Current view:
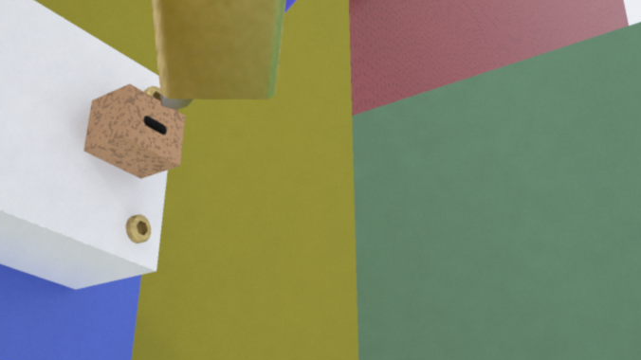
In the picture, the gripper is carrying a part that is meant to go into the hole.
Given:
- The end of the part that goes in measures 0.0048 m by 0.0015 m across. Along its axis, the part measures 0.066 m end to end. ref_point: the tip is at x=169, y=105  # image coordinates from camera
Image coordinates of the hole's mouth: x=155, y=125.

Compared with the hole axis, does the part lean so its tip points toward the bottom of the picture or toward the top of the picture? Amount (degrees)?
down, 17 degrees
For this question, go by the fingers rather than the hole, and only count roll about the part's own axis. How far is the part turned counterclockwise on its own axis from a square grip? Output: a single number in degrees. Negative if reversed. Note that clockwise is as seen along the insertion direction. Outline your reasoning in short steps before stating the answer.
Across its tip, its midline runs from x=160, y=103 to x=177, y=108
Square in the fingers, that would run from x=160, y=103 to x=177, y=108
So it's rolled about 0°
Answer: 0
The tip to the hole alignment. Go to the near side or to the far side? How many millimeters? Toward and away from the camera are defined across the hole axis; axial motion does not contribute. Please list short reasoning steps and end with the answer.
Tip at x=169, y=105, hole at x=155, y=125
Gap along the axis ≈ 6.1 mm
Pushed straight in, it lands at x=141, y=116
Its miss has a component of 9.4 px to the near side
Scale that way ≈ 4.24 px/mm
Offset = 9.4 / 4.24 = 2.2 mm
Answer: far side, 2.2 mm
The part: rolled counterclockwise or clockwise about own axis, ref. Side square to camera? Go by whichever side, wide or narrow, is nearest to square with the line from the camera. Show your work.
Across its tip, its midline runs from x=160, y=103 to x=177, y=108
Square to the camera, that would run from x=162, y=100 to x=176, y=111
So it's rolled about 31° counterclockwise
Answer: counterclockwise
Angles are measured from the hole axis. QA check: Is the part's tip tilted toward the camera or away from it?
The tip is tilted 12° away from the camera.
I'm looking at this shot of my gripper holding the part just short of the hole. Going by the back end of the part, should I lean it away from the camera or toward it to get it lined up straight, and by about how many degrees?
Away from the camera, 12°
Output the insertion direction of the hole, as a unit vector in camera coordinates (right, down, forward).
[-0.75, 0.26, 0.61]
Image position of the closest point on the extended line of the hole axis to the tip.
x=182, y=114
